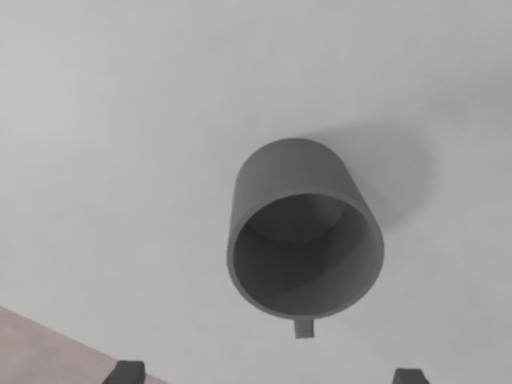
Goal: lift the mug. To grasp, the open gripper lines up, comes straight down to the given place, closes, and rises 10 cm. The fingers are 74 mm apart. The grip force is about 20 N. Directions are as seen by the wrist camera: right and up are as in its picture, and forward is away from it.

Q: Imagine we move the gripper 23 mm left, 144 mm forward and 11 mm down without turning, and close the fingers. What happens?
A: A finger hits the mug on the way in.

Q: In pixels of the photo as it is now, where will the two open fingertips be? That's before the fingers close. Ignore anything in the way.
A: (171, 289) and (284, 293)

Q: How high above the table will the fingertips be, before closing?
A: 51 mm
